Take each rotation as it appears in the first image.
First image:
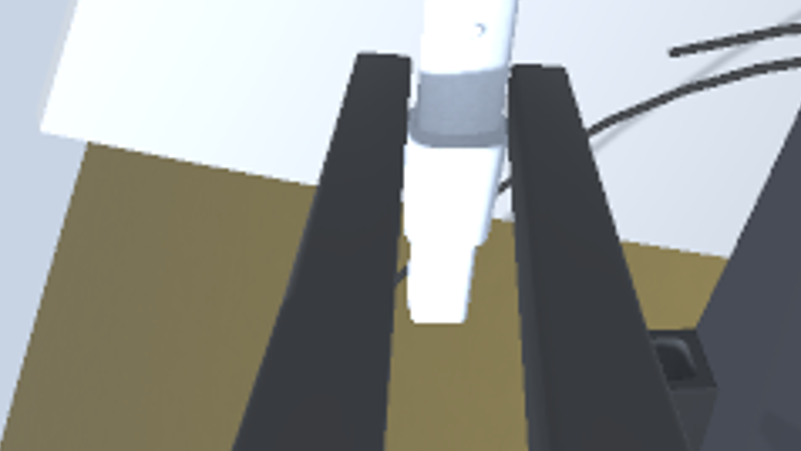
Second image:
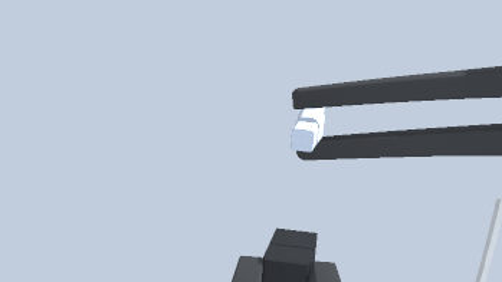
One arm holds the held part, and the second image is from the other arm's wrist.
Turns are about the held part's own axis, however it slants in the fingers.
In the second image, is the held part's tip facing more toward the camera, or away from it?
toward

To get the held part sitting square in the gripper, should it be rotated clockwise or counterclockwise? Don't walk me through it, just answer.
clockwise
